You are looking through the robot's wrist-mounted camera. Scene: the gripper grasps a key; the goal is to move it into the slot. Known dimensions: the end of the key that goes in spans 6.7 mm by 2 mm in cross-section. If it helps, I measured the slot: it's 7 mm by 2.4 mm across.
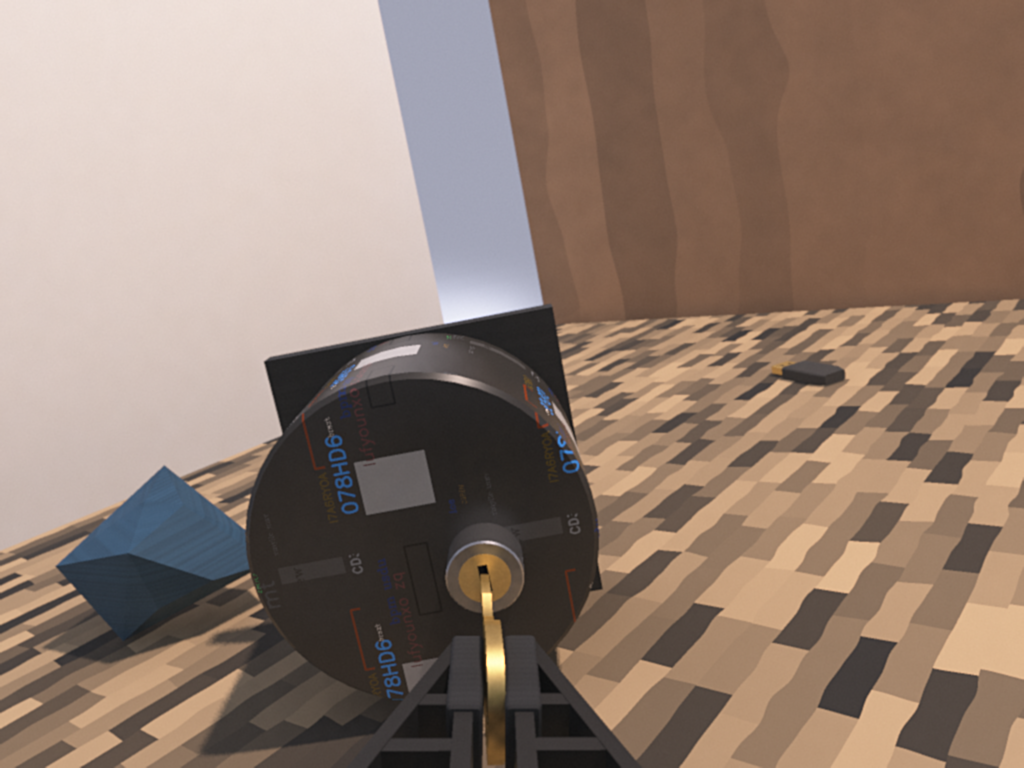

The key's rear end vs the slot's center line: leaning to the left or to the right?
right
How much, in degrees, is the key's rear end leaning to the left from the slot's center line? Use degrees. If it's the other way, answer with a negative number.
-3
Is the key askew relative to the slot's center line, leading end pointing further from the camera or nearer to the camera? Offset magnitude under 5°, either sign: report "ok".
ok
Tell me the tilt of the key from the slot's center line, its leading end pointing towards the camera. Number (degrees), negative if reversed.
2
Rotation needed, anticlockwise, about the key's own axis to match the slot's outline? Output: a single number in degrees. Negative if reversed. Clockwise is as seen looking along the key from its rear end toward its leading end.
11
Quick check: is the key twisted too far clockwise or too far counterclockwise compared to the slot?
clockwise
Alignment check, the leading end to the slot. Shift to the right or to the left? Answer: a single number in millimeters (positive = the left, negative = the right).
0
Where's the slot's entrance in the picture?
x=484, y=578
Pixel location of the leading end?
x=484, y=578
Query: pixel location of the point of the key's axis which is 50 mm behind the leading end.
x=495, y=707
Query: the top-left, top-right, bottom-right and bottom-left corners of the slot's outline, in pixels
x=477, y=566, x=487, y=564, x=492, y=590, x=482, y=592
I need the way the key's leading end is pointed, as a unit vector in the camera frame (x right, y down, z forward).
[-0.06, -0.26, 0.96]
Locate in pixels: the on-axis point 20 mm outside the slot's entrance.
x=483, y=619
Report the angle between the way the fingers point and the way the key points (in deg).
3°
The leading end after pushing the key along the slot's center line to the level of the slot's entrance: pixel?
x=484, y=577
